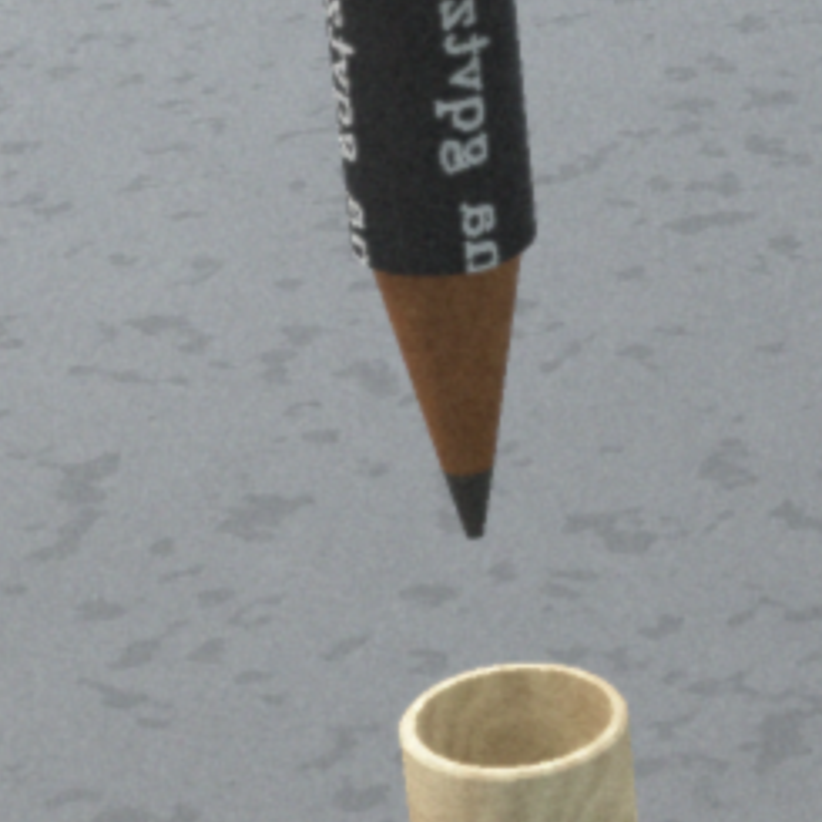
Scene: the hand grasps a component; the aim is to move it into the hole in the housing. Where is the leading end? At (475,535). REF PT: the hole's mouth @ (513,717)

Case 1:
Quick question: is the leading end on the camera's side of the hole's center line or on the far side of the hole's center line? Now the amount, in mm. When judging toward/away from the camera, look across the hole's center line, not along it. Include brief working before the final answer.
Leading end at (475,535), hole at (513,717)
Gap along the axis ≈ 17.6 mm
Pushed straight in, it lands at (494,719)
Its miss has a component of 0.1 px towards the camera
Scale that way ≈ 5.8 px/mm
Offset = 0.1 / 5.8 = 0.0 mm
=> 0.0 mm
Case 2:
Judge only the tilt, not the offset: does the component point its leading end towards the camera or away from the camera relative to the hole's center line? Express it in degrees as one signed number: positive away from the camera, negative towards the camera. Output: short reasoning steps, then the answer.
Leading end at (475,535)
30 mm back along its center line: (440,204)
If it were straight, that would be at (440,204)
The difference has a component of 0.2 px towards the camera
At about 4.73 px/mm, that's 0.2 / 4.73 = 0.0 mm
Its upper end leans asin(0.0 / 30) = 0° that way
=> 0
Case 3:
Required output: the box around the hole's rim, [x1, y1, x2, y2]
[414, 668, 612, 768]
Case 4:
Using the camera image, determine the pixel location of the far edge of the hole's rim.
(508,669)
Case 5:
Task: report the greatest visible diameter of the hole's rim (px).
200 px
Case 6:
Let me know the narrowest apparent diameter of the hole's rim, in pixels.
99 px
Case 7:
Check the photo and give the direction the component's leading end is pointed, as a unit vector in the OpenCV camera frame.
[0.10, 0.91, 0.40]
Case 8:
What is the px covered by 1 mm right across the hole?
11.8
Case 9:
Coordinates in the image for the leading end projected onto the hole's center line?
(494,533)
